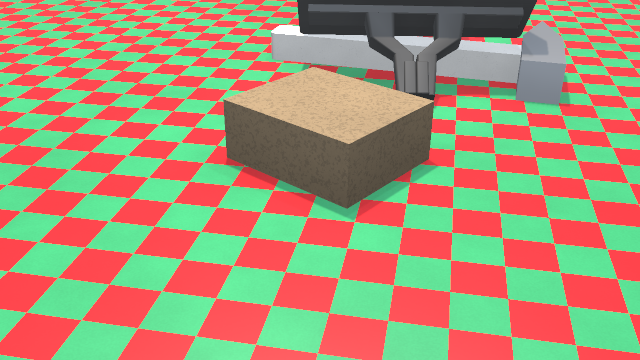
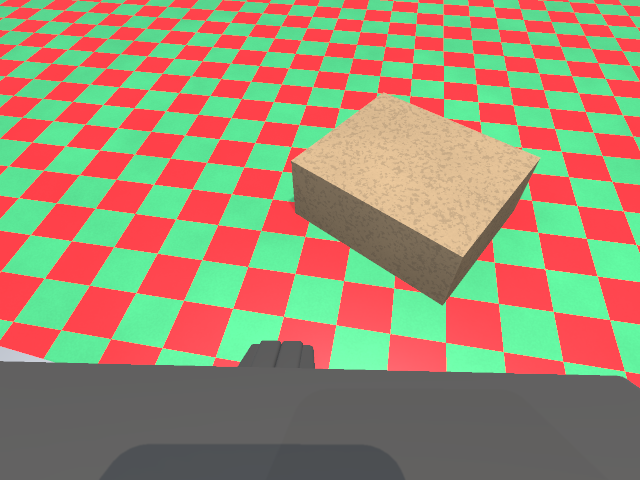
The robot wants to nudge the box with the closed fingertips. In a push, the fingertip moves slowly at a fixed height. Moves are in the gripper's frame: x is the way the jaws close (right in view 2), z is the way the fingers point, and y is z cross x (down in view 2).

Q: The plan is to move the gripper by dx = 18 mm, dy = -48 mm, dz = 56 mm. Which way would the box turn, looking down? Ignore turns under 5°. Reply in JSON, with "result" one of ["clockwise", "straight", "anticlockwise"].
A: {"result": "clockwise"}
